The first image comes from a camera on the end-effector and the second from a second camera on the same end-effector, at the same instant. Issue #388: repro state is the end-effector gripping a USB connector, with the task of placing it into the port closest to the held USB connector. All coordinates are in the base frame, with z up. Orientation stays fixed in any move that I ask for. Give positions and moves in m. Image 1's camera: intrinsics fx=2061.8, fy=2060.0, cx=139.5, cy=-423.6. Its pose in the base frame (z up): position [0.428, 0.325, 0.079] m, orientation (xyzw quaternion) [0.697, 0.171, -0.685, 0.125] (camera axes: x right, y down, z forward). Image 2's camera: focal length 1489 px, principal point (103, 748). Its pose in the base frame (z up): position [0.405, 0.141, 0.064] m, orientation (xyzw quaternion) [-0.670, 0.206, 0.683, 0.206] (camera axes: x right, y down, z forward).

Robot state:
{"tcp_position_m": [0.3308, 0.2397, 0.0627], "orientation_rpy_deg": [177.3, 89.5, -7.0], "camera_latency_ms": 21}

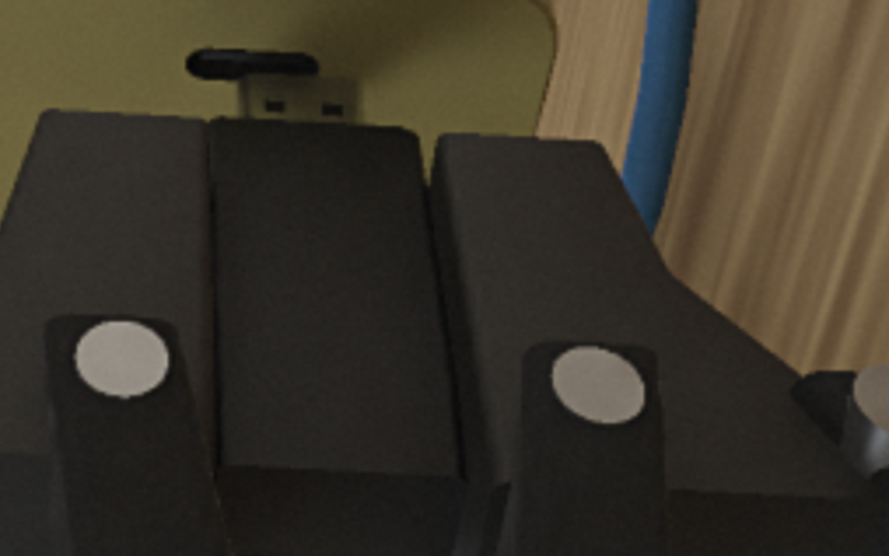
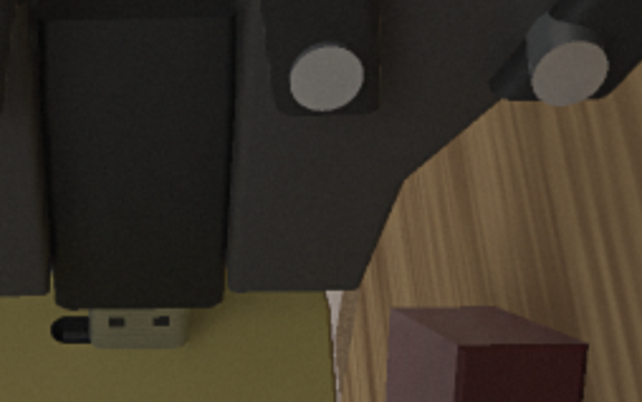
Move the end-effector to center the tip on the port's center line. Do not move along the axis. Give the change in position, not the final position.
[0.0002, 0.0014, 0.0032]
